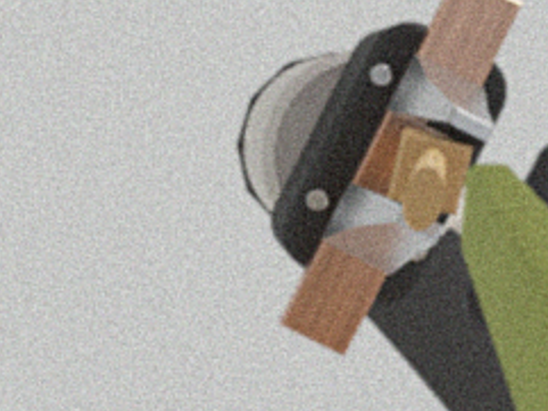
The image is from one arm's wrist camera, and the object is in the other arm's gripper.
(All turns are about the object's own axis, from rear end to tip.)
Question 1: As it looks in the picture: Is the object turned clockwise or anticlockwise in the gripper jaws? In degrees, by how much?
13 deg anticlockwise

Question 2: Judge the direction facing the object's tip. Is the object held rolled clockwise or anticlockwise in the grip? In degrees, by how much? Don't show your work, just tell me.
13 deg anticlockwise

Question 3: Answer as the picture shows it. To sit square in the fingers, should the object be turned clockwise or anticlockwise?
Clockwise

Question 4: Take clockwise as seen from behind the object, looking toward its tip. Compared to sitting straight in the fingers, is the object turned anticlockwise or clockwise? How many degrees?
13 deg clockwise
